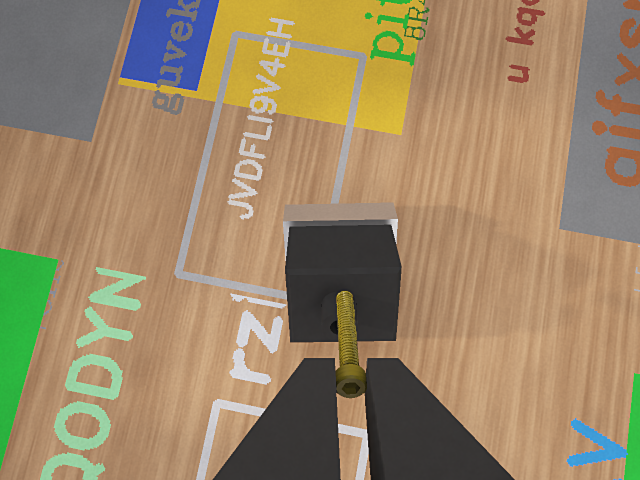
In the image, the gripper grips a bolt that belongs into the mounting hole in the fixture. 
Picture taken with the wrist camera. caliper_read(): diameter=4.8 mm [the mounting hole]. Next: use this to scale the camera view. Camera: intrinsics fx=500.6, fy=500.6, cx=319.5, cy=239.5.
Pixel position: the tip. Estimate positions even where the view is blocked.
(344, 297)
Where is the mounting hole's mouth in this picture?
(339, 327)
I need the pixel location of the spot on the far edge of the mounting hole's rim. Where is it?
(340, 334)
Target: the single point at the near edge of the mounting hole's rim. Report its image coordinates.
(339, 319)
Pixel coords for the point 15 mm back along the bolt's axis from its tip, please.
(347, 341)
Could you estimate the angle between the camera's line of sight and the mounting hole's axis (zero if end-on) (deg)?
42
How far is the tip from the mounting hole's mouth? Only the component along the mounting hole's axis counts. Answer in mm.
0.2 mm
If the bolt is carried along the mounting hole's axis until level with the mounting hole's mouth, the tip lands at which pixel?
(344, 296)
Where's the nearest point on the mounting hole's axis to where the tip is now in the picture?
(339, 327)
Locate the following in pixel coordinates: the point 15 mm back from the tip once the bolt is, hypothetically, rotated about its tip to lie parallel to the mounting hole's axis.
(347, 341)
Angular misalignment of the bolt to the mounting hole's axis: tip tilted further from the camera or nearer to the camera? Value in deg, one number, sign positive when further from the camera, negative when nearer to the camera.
0
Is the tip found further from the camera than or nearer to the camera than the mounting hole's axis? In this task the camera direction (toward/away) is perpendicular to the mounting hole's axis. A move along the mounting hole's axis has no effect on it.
Nearer
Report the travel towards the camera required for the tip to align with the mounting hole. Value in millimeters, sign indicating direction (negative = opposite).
-9.4
